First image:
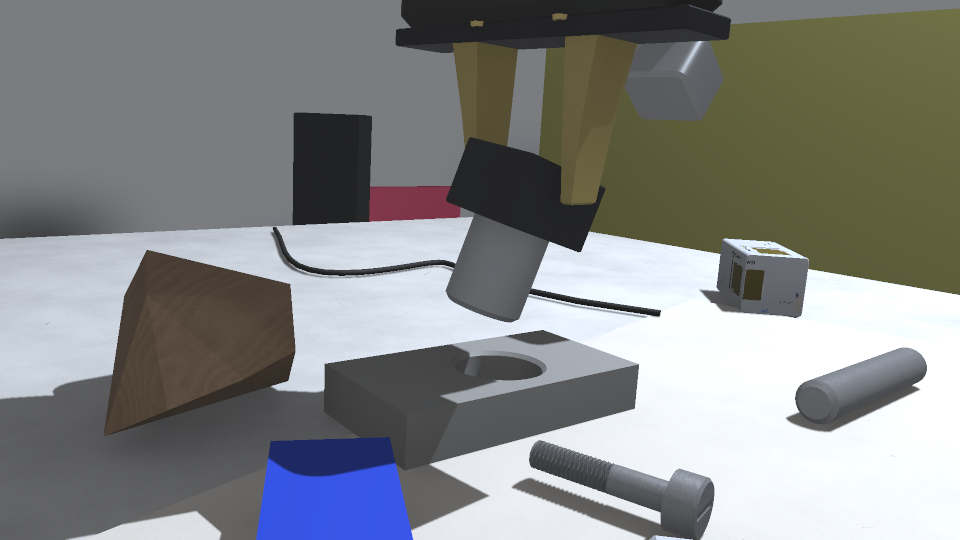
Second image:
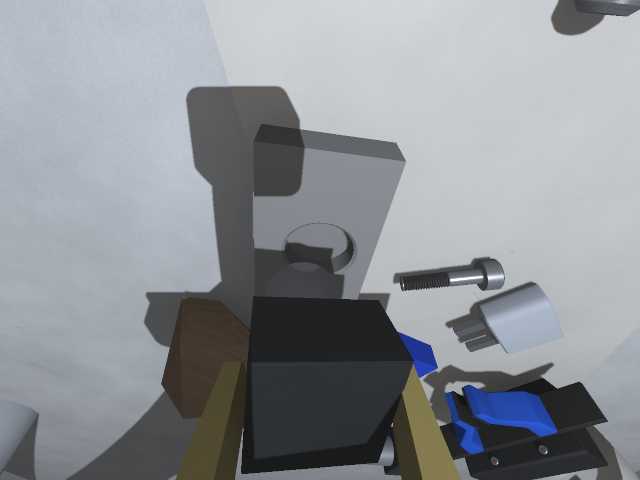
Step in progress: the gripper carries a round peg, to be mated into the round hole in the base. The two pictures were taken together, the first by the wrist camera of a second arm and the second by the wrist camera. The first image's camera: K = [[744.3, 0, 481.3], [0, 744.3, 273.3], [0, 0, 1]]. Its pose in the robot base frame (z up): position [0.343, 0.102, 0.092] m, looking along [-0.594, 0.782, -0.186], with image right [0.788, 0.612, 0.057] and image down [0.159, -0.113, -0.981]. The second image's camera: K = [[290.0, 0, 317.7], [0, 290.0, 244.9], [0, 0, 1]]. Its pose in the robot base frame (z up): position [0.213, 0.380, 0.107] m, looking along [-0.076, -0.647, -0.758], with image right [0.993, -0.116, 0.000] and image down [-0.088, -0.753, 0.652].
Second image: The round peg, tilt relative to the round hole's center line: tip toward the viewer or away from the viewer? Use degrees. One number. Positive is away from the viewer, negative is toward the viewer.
17

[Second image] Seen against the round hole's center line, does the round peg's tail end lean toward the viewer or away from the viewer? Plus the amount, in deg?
17° toward

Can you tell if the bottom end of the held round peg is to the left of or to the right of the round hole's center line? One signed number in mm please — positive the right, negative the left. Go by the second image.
-7

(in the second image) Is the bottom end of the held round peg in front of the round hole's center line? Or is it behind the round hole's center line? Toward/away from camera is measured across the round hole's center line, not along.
Behind

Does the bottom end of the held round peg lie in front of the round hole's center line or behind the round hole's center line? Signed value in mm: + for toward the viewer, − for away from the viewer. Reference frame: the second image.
-3

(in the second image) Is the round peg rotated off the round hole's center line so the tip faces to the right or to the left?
Left

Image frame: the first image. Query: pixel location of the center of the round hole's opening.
(498, 364)

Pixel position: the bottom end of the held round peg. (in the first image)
(480, 309)

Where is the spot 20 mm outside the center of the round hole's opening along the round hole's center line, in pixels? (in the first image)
(502, 306)

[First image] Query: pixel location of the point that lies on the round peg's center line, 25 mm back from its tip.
(507, 239)

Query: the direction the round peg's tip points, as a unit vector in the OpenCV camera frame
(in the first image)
[-0.36, 0.93, 0.08]

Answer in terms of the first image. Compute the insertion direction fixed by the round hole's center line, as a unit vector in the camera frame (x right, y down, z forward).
[-0.06, 0.98, 0.19]

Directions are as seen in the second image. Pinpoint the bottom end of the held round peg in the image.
(300, 290)

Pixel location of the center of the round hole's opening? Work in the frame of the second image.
(319, 253)

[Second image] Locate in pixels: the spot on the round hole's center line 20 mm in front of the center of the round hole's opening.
(319, 289)

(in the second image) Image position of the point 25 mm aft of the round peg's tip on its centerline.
(308, 335)

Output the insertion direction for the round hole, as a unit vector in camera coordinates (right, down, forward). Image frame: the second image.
[0.00, -0.65, 0.76]

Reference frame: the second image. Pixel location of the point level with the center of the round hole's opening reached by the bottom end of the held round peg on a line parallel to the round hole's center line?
(302, 258)

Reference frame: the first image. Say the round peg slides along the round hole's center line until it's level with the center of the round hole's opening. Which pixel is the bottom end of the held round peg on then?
(477, 360)

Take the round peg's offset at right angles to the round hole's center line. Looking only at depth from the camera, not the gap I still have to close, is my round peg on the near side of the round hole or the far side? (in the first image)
It's on the far side.

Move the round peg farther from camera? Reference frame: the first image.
No
